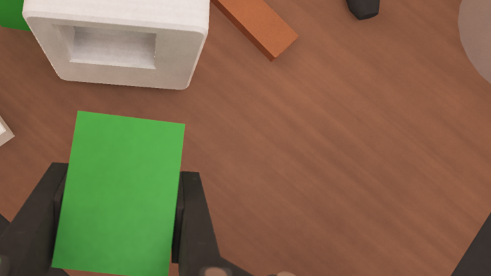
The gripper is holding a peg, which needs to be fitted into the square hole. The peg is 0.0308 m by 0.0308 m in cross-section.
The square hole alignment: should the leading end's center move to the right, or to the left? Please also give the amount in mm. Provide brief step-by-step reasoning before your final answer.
Leading end at [133, 128], square hole at [109, 49]
Gap along the axis ≈ 28.6 mm
Pushed straight in, it lands at [140, 45]
Its miss has a component of 30.0 px to the right
Scale that way ≈ 2.96 px/mm
Offset = 30.0 / 2.96 = 10.1 mm
=> 10.1 mm left

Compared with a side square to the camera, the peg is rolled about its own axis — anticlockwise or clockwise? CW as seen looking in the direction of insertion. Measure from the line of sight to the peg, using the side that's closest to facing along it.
Anticlockwise

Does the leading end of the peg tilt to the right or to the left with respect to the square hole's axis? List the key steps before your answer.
Leading end at [133, 128]
30 mm back along its center line: [120, 223]
If it were straight, that would be at [125, 223]
The difference has a component of 5.2 px to the left
At about 3.28 px/mm, that's 5.2 / 3.28 = 1.6 mm
Its tail end leans asin(1.6 / 30) = 3° that way, so its leading end points to the right
=> Right

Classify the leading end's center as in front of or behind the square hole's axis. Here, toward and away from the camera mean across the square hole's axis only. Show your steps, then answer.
Leading end at [133, 128], square hole at [109, 49]
Gap along the axis ≈ 28.6 mm
Pushed straight in, it lands at [140, 45]
Its miss has a component of 7.5 px toward the viewer
Scale that way ≈ 1.1 px/mm
Offset = 7.5 / 1.1 = 6.8 mm
=> In front

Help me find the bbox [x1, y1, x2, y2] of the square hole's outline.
[55, 25, 156, 68]

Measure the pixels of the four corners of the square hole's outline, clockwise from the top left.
[55, 25], [156, 34], [153, 68], [71, 61]

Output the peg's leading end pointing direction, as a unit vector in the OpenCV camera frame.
[0.11, -0.97, 0.22]

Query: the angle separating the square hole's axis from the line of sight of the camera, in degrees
69
